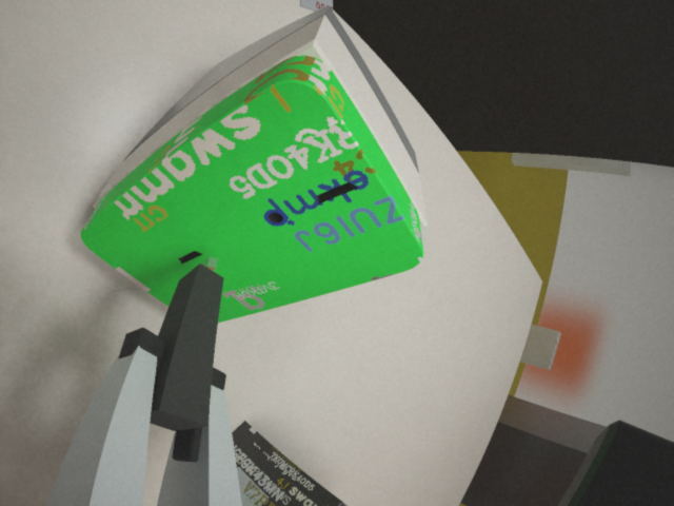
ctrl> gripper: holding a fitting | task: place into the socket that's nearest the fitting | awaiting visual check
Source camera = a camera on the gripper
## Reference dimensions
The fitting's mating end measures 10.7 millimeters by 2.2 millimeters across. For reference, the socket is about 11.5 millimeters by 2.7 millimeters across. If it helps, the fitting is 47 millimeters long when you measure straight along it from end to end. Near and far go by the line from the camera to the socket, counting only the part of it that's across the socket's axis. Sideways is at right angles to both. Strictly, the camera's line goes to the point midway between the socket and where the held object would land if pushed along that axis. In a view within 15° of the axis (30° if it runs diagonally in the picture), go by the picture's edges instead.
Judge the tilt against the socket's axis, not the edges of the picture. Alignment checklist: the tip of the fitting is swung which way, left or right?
left
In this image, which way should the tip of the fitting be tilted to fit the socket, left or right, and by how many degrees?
Right, 1.8 degrees
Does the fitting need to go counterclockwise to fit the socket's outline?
No
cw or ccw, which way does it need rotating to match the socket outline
cw
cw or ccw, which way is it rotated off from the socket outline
ccw
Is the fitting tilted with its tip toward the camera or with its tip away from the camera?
It's tilted 3.3° with its tip away from the camera.
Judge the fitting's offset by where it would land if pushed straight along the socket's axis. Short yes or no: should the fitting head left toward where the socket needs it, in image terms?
Yes
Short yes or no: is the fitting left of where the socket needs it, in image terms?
No
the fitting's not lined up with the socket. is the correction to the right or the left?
to the left
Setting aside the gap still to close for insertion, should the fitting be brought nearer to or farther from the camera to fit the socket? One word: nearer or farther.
farther
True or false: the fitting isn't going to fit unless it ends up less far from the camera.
False
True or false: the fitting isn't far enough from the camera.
True
